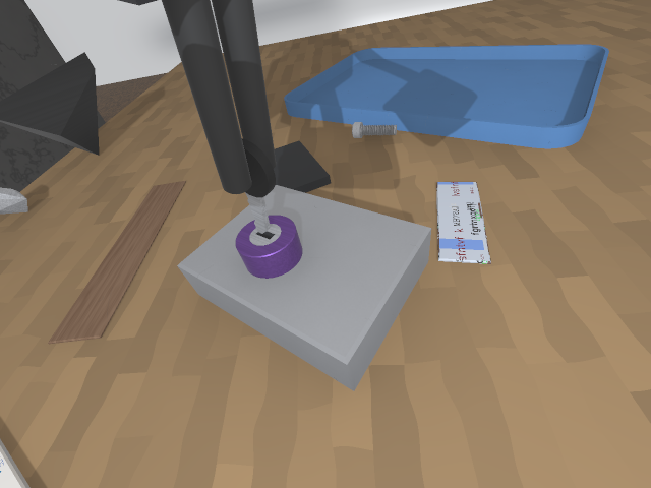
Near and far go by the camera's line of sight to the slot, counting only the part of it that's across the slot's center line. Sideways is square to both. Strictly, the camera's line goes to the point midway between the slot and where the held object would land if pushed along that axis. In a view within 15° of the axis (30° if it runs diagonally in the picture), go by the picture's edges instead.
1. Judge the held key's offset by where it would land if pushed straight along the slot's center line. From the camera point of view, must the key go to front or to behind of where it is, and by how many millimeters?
To front, 2.4 mm
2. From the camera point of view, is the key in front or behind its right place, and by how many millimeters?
Behind, 2.4 mm
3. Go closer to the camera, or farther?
Closer.
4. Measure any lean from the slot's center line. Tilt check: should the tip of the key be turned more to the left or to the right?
right
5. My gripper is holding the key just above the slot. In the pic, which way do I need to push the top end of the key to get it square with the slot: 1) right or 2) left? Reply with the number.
2
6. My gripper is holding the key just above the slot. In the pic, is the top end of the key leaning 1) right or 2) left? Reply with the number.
1
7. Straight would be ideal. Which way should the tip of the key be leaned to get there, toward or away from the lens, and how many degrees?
Toward the lens, 9.6°
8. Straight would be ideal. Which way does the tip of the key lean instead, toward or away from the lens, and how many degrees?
Away from the lens, 9.6°
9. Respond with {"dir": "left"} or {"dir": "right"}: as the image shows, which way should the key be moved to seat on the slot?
{"dir": "right"}
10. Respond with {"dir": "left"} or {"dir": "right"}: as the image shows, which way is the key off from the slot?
{"dir": "left"}
